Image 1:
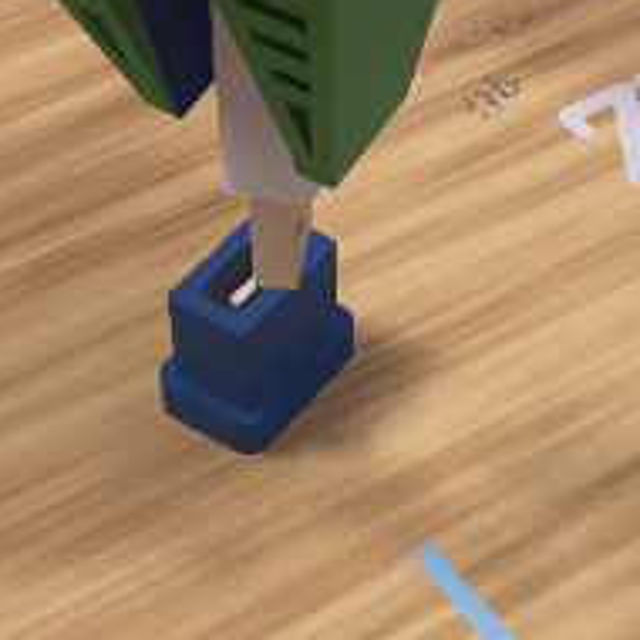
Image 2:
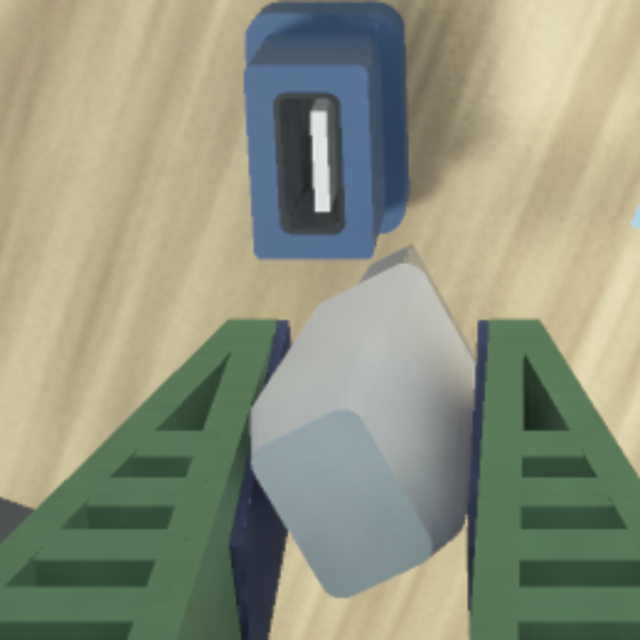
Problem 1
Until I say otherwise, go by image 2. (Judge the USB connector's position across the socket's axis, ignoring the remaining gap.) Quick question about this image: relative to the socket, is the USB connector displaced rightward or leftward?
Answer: It's displaced rightward.
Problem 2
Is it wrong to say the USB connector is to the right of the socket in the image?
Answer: No
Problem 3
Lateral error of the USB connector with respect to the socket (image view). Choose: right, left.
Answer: Right
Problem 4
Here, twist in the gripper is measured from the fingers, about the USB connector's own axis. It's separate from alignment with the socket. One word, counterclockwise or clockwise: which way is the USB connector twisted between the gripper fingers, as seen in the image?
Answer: counterclockwise
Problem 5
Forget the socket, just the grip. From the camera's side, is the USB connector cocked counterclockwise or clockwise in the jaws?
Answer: counterclockwise
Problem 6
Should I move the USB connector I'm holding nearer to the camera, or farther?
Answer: I should move it nearer.
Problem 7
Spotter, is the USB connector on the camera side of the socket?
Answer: No
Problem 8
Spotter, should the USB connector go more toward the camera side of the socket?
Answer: Yes
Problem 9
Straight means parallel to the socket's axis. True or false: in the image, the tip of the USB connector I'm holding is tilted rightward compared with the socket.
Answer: True
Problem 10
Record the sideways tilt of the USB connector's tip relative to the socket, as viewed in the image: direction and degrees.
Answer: Right, 5°
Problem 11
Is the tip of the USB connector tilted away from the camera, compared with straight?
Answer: Yes
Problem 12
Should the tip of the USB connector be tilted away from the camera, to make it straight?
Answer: No
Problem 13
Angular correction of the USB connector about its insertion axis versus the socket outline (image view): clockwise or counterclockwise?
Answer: clockwise
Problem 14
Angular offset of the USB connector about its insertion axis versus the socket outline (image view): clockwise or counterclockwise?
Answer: counterclockwise
